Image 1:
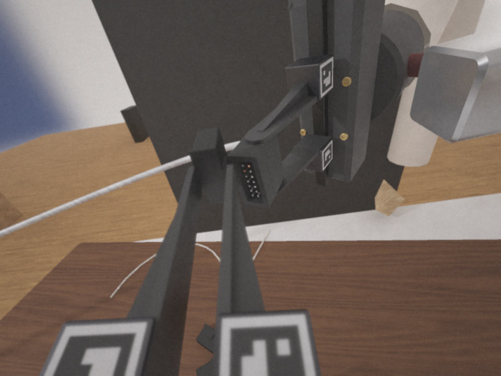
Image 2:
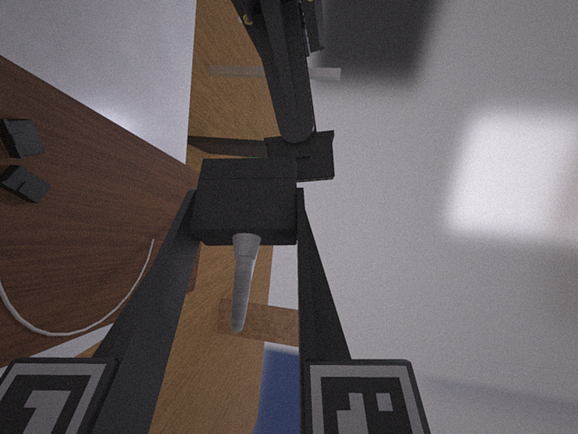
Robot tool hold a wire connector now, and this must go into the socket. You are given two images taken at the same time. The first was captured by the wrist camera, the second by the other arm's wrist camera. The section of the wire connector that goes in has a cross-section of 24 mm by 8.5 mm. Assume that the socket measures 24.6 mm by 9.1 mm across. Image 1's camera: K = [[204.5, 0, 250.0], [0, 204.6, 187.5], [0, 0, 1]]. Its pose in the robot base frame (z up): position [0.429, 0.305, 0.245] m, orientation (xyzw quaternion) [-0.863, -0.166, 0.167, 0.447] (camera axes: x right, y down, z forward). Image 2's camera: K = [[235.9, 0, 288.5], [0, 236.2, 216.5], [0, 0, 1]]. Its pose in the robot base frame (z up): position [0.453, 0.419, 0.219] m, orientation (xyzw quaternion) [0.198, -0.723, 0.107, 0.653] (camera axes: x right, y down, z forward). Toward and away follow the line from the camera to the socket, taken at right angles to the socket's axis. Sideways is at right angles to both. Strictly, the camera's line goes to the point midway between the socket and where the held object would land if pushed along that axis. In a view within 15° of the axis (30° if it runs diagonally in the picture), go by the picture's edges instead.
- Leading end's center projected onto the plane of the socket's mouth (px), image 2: (302, 186)
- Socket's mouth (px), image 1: (249, 183)
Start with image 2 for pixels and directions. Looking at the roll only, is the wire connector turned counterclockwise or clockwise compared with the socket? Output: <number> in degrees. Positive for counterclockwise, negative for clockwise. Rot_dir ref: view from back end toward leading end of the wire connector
-6
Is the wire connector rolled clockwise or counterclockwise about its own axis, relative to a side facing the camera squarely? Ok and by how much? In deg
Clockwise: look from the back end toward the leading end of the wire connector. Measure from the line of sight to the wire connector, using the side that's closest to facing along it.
Clockwise, 2°
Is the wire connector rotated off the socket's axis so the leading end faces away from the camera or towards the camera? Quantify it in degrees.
Away, 26°
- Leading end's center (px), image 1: (216, 154)
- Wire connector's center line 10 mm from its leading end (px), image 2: (300, 154)
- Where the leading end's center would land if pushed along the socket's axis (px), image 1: (219, 151)
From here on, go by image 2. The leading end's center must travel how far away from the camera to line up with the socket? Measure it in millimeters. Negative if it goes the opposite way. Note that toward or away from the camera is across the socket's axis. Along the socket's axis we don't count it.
-8
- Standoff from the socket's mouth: 3 mm
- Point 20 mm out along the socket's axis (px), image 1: (228, 216)
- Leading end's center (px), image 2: (302, 180)
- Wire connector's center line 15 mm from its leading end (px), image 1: (213, 177)
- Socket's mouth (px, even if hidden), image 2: (252, 171)
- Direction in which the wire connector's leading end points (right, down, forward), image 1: [-0.03, -0.69, 0.73]
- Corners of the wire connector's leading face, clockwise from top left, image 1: (197, 129), (219, 126), (232, 174), (214, 177)
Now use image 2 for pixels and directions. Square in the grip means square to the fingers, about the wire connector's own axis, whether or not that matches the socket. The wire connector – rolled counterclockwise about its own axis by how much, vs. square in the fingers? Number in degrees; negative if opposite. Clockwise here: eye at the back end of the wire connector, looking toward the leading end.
+6
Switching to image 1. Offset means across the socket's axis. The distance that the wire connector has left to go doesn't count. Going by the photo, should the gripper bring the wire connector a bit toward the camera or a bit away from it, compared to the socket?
A bit away from the camera, 5 mm.
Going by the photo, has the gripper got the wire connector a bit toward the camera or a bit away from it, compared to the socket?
A bit toward the camera, 5 mm.
